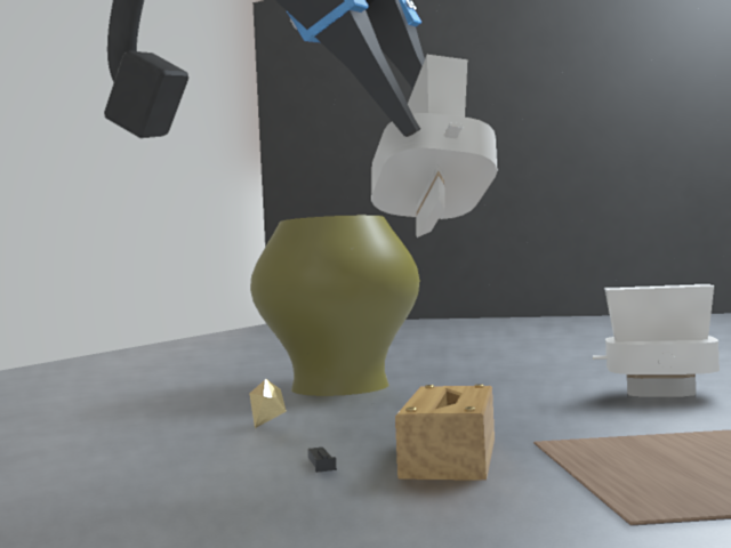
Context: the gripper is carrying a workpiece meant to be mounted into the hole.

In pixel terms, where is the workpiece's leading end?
[432, 219]

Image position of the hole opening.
[448, 398]

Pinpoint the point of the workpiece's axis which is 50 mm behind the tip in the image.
[430, 119]

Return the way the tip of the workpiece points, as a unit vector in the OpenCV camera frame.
[-0.02, 0.92, -0.39]

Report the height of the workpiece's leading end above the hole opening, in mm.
75.3 mm

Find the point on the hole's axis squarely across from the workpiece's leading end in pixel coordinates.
[440, 219]

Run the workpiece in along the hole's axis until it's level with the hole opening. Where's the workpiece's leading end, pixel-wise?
[440, 398]

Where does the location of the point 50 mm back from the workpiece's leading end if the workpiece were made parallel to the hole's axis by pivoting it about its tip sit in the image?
[426, 100]

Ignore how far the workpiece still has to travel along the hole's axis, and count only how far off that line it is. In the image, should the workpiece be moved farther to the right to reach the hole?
Yes

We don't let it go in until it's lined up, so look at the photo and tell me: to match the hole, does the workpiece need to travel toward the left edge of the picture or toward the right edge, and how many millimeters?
Toward the right edge, 3.4 mm

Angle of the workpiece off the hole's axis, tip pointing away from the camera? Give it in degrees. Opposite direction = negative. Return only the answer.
-24

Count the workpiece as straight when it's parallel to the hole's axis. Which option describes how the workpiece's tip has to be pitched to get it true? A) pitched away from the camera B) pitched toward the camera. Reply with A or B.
A

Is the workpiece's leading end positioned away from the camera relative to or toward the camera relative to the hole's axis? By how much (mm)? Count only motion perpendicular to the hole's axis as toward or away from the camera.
Can't tell exactly from this view: probably between 4.0 mm toward and 8.0 mm away. A closer look or another angle would help.

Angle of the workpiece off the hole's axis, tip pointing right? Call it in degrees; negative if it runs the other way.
-1

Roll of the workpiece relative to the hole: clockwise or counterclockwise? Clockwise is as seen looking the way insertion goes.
Counterclockwise

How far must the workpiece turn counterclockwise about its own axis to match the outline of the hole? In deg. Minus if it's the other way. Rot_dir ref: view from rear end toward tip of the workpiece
-23

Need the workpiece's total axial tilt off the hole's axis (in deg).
24°
